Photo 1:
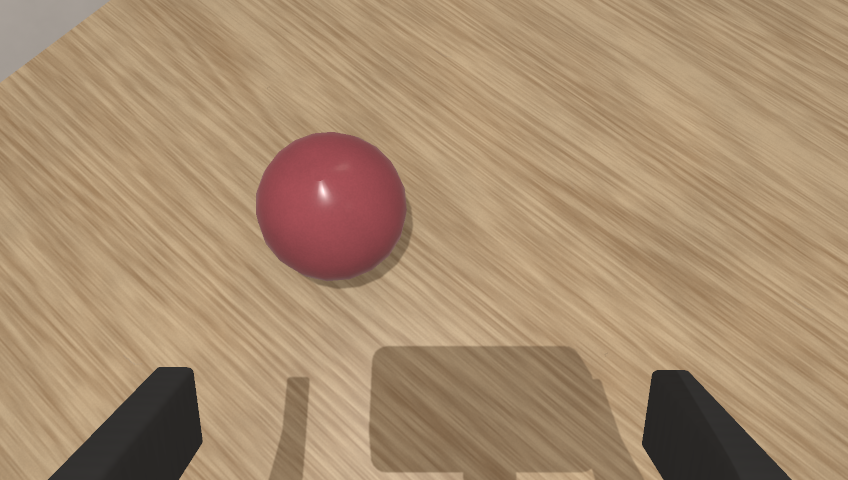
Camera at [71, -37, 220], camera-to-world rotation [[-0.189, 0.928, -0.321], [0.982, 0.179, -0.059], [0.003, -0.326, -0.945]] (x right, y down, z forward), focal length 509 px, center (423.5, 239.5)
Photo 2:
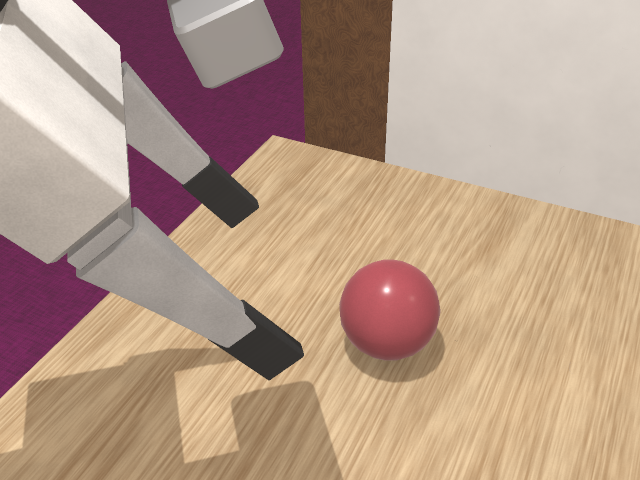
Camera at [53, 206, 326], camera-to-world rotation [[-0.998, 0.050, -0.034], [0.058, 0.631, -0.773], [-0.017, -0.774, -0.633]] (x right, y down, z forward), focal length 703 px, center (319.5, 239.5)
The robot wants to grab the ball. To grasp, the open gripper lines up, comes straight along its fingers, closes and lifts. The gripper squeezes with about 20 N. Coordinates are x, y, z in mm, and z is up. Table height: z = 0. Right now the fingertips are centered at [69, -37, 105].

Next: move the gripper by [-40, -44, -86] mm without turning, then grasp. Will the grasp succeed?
No
